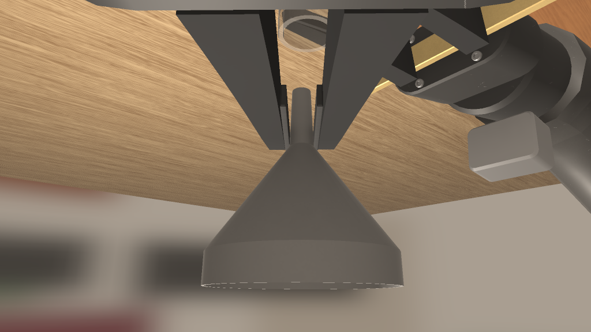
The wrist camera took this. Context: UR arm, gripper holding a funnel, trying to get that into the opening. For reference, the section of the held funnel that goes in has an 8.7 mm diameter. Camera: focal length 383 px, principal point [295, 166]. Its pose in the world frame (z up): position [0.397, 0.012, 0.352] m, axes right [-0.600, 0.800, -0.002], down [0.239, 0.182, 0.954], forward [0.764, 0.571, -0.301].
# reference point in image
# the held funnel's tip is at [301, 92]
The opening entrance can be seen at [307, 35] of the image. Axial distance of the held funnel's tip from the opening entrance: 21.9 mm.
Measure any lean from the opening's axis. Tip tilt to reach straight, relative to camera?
2° toward the camera.
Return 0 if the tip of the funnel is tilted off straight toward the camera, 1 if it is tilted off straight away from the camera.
1
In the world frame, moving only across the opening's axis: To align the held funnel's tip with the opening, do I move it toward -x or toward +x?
-x
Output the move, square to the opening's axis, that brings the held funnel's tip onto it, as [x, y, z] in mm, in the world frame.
[-4.7, -0.8, 0.0]
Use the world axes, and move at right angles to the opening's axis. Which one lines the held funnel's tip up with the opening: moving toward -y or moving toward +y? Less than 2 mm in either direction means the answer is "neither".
neither
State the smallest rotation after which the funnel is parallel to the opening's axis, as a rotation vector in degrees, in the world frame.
[-1, 1, 0]
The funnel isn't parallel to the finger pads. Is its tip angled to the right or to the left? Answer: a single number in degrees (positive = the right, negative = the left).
0
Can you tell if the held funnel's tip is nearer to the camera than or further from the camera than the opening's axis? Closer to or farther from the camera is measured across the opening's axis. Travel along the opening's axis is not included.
Further
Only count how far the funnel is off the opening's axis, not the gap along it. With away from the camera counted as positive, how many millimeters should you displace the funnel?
-4.2 mm
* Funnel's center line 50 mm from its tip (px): [301, 225]
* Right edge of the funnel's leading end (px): [310, 92]
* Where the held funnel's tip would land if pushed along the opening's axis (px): [301, 41]
